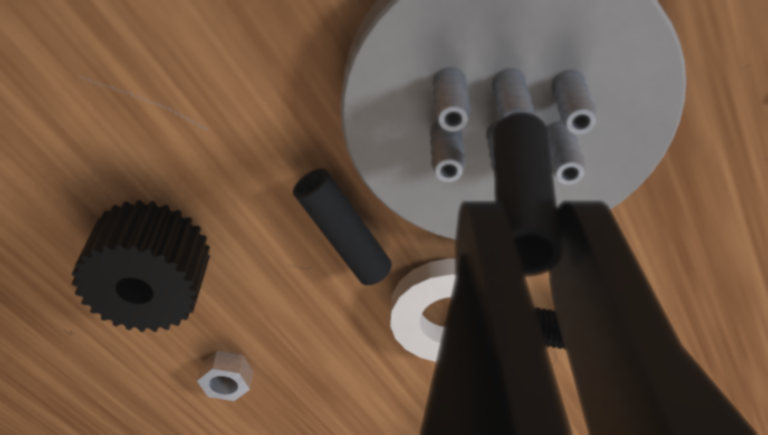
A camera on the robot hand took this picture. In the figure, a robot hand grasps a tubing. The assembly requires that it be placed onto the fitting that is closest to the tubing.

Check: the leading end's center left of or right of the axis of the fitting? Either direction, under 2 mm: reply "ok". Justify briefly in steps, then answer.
Leading end at (520,134), fitting at (517,120)
Gap along the axis ≈ 4.6 mm
Pushed straight on, it lands at (517,119)
Its miss has a component of 0.1 px left
Scale that way ≈ 5.72 px/mm
Offset = 0.1 / 5.72 = 0.0 mm
Answer: ok
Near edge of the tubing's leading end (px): (515,111)
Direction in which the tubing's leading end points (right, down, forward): [0.10, -0.64, 0.76]
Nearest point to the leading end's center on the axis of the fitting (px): (520,134)
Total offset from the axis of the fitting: 0.2 mm
